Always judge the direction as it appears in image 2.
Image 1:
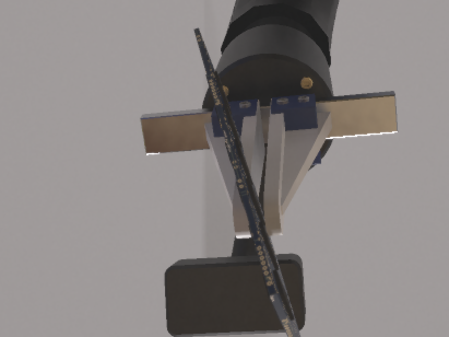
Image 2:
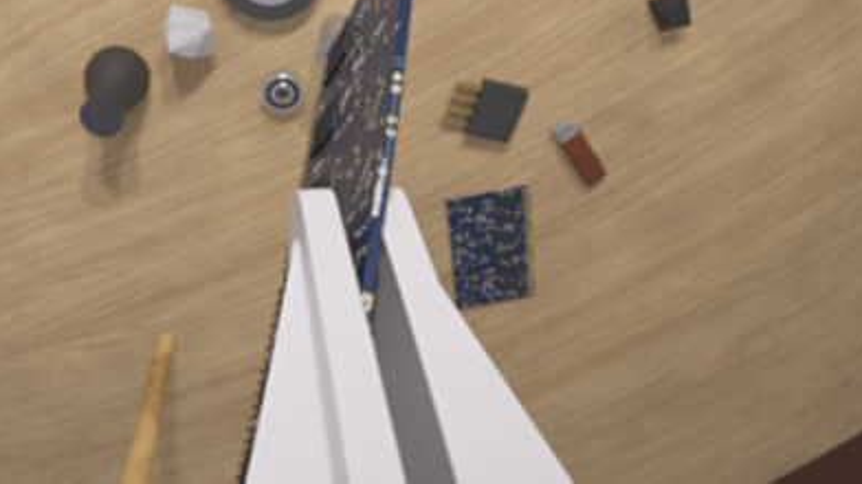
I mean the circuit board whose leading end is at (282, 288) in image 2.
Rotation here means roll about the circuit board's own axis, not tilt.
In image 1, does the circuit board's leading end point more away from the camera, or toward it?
toward
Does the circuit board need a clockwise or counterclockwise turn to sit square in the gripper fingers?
counterclockwise
